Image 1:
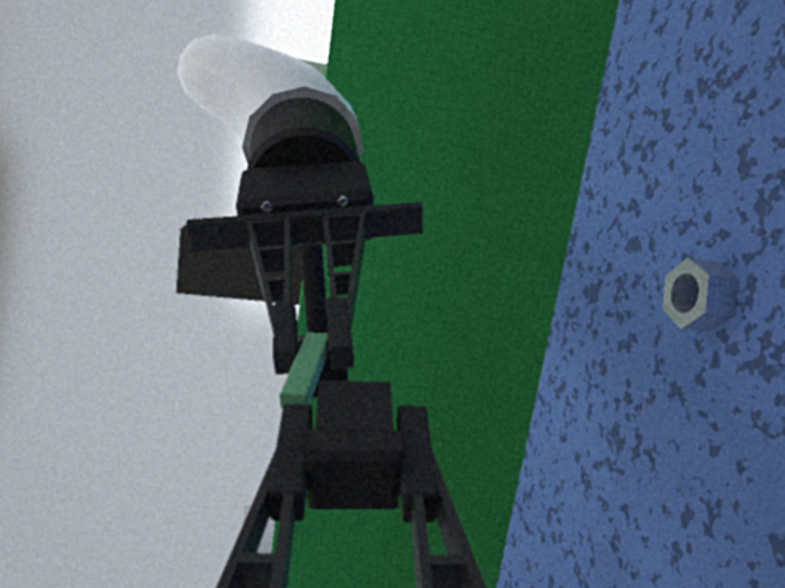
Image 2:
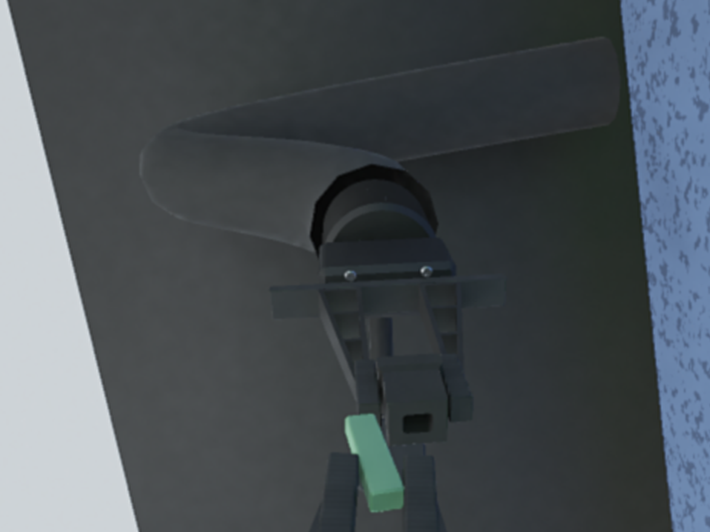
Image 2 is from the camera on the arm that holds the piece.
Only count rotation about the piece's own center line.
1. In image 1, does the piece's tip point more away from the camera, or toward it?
Toward
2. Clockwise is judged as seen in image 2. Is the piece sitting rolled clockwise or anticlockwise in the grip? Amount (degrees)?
Anticlockwise, 1.1°
